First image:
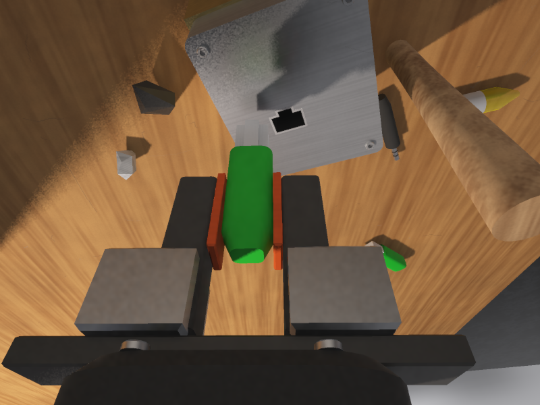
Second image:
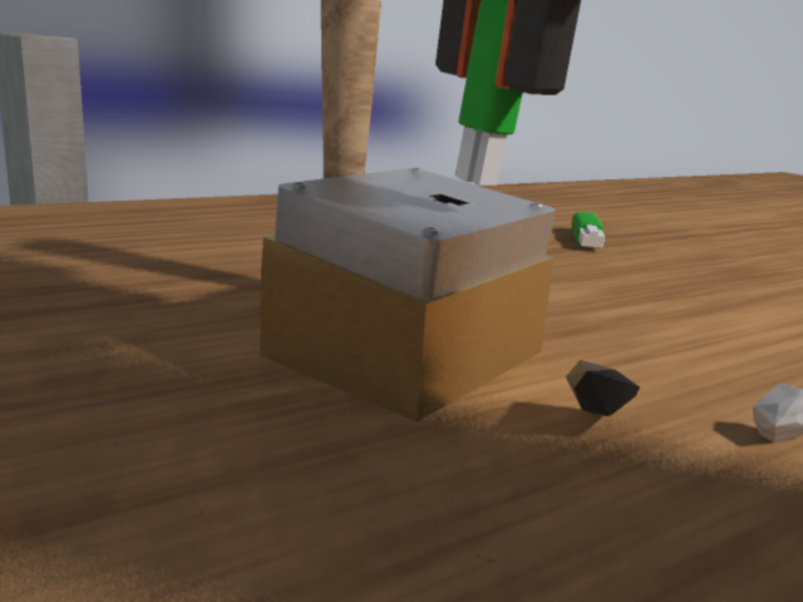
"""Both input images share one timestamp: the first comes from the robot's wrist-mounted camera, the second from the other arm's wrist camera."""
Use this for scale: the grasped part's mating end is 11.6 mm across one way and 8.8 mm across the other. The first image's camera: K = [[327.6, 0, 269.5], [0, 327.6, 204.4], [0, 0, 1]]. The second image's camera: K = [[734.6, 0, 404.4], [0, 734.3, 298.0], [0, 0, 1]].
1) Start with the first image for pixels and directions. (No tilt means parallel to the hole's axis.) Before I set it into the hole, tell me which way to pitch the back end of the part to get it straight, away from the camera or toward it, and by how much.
Toward the camera by 2.1°

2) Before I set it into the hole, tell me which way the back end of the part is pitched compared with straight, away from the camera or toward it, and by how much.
Away from the camera by 2.1°

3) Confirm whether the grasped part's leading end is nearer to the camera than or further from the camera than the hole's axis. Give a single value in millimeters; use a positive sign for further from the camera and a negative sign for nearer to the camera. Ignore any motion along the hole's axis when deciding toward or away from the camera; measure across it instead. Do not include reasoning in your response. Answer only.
-2.5

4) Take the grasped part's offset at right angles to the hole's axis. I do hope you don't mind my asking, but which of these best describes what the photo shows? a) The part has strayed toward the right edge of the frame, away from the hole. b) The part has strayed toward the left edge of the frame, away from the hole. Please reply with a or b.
b

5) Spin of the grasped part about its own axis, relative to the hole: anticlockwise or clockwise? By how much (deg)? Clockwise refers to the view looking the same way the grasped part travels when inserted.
17.9 degrees clockwise

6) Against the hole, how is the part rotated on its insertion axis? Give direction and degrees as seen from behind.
Clockwise 17.9°

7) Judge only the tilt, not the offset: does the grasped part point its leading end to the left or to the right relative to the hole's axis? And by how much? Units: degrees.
0.3 degrees left
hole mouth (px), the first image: [288, 121]
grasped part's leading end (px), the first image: [253, 131]
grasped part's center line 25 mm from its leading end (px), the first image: [250, 180]
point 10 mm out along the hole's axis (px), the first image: [289, 137]
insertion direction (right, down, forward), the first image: [0.00, -0.76, 0.65]
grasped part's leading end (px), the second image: [475, 180]
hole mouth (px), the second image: [449, 199]
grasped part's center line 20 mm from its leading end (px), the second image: [489, 111]
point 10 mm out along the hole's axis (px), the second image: [454, 168]
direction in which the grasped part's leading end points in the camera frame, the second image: [-0.16, 0.93, 0.34]
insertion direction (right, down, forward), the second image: [-0.14, 0.92, 0.36]
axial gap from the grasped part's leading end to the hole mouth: 9.7 mm
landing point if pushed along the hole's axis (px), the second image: [469, 212]
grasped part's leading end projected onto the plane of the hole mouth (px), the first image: [253, 116]

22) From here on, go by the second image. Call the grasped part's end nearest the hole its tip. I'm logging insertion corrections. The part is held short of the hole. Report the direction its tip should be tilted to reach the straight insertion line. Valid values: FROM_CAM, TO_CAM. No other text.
FROM_CAM

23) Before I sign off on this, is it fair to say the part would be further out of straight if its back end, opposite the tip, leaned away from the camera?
Yes
